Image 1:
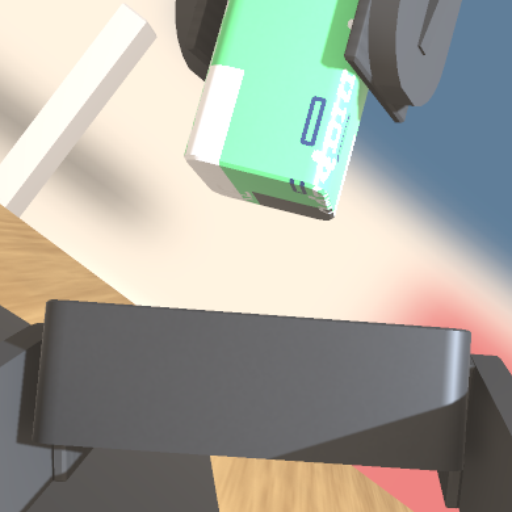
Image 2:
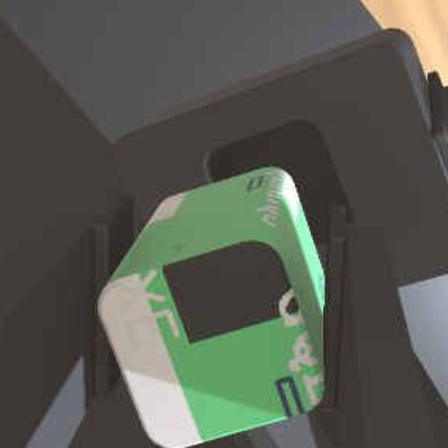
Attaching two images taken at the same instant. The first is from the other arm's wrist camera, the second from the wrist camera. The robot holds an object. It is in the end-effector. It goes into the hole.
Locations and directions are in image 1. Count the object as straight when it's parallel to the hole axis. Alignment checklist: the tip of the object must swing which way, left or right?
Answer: right
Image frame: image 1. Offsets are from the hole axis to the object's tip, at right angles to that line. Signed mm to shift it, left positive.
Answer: -2.2 mm
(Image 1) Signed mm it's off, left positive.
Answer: 2.2 mm
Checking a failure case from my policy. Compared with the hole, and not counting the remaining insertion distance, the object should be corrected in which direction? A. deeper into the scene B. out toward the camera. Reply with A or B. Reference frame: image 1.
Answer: A
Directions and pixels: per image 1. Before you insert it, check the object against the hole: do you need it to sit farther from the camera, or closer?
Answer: Farther
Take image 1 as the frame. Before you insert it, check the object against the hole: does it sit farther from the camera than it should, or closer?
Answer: Closer
